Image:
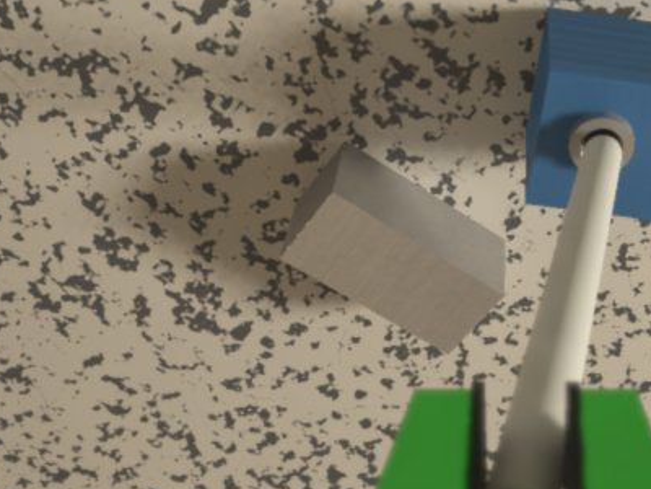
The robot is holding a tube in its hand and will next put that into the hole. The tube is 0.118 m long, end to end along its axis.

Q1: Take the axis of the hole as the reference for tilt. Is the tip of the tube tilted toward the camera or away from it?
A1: away
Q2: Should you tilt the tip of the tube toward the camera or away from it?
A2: toward
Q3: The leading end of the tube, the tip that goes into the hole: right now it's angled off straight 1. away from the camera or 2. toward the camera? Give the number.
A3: 1
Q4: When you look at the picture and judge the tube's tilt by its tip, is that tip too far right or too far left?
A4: The tip is too far right.
